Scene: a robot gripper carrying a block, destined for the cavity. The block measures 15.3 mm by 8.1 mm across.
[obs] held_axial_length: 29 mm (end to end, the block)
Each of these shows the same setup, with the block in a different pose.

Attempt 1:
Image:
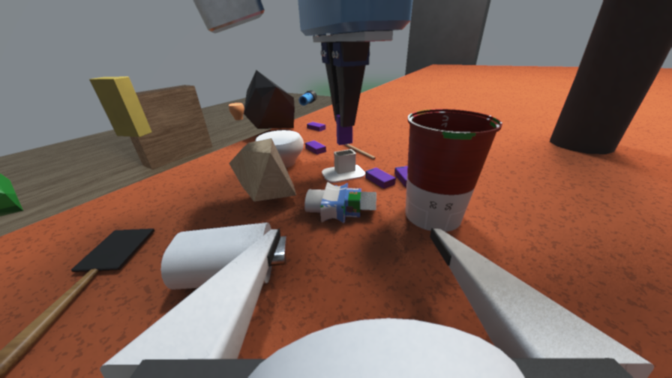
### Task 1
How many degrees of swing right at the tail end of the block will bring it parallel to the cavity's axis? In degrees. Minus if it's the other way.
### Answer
0
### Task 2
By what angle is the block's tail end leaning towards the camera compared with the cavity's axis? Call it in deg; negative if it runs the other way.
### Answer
0
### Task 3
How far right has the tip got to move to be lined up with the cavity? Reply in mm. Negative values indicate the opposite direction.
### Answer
0.0

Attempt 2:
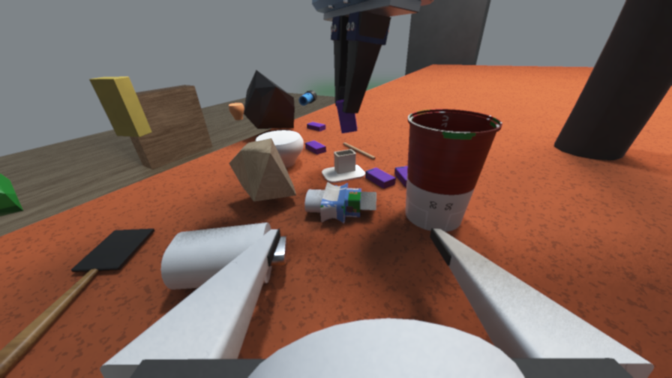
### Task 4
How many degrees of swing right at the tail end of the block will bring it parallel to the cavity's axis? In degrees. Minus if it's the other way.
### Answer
9
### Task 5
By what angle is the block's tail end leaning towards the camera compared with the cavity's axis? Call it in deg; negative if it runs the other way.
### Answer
3
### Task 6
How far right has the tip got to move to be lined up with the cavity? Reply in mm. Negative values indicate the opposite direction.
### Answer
-4.9
